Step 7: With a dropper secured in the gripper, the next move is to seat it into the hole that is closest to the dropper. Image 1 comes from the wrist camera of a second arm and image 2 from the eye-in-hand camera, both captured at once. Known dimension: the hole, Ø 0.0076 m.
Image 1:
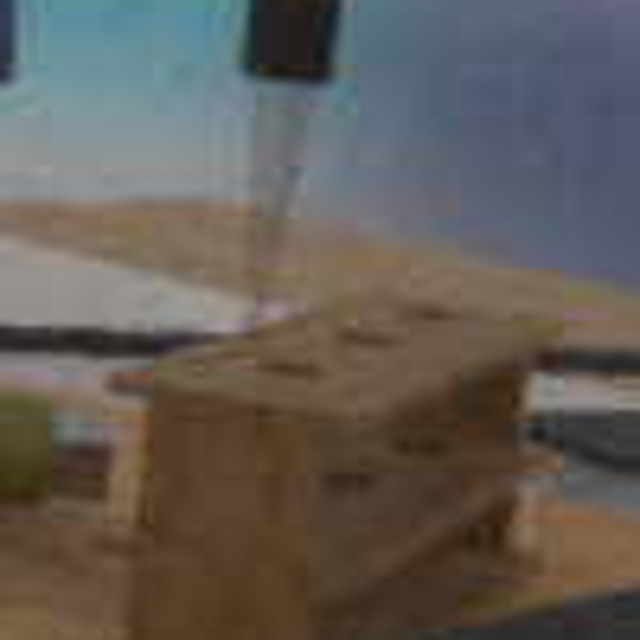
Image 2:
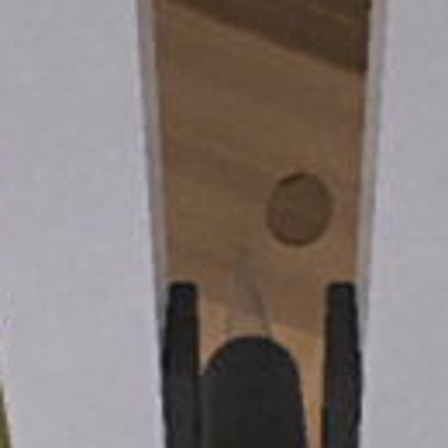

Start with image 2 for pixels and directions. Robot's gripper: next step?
Tilt the dropper's tail end 3.2° right and 2.6° to the far side, pivoting on its tip. Move the dropper 7.3 mm right and 2.4 mm to the near side. Then push it straight in.
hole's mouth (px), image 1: (289, 368)
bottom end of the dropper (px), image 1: (250, 351)
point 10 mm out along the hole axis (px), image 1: (298, 270)
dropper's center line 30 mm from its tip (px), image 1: (286, 64)
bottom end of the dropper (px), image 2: (242, 254)
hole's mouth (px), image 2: (299, 210)
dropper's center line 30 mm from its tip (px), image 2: (251, 391)
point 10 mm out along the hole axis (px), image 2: (310, 254)
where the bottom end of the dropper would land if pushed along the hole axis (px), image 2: (241, 253)
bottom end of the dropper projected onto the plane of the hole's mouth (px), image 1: (250, 353)
